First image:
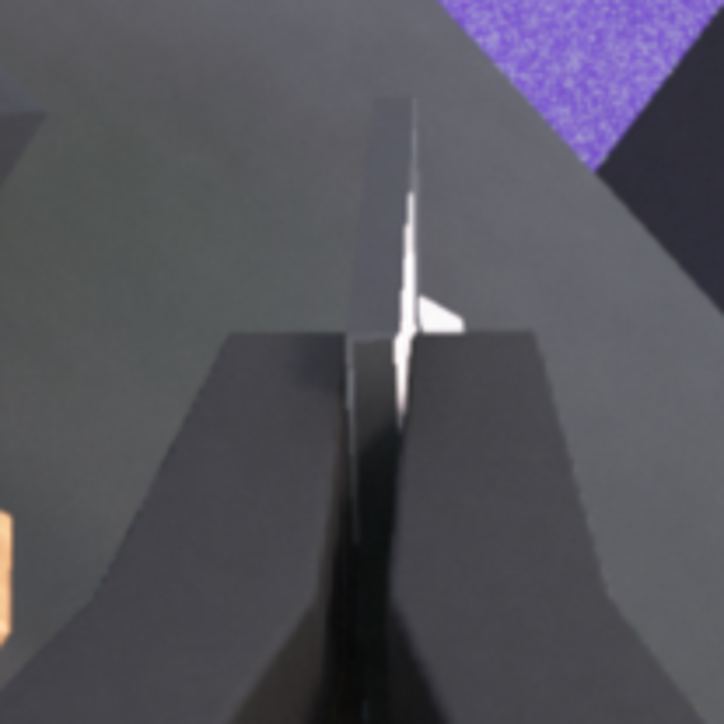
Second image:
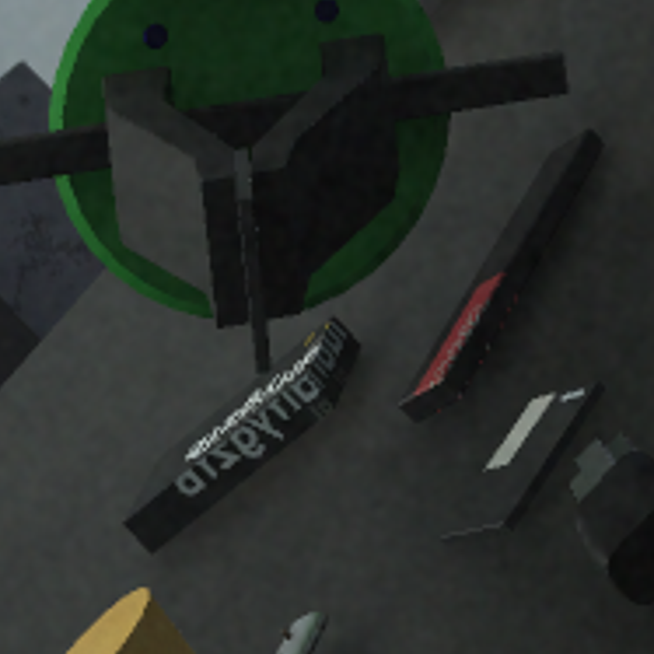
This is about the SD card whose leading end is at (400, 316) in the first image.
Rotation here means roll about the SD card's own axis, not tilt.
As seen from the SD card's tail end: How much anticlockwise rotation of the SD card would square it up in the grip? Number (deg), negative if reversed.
0
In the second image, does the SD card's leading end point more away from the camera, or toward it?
Toward
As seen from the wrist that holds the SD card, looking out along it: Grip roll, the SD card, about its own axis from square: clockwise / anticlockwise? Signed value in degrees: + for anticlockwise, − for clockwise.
0
